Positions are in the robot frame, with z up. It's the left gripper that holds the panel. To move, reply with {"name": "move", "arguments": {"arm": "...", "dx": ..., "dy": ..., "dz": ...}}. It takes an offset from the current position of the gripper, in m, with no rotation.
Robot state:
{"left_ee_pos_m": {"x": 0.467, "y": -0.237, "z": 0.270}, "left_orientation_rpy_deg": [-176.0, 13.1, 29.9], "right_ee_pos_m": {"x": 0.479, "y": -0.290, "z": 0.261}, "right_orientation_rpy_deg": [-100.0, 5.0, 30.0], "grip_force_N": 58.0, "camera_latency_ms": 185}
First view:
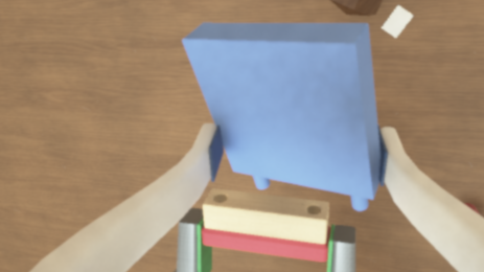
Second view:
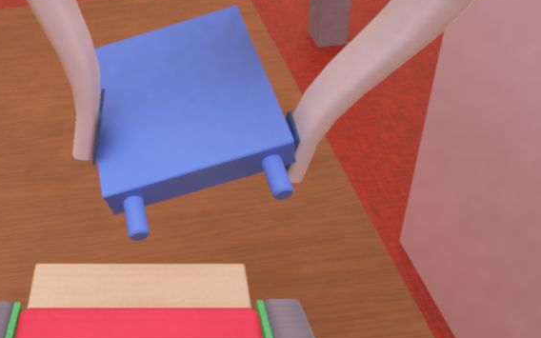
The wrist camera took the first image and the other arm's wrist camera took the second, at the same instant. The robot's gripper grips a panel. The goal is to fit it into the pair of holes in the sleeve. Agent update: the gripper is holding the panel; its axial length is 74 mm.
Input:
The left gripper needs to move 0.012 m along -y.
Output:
{"name": "move", "arguments": {"arm": "left", "dx": 0.000, "dy": -0.012, "dz": 0.000}}
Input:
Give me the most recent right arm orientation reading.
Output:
[-100.0, 5.0, 30.0]
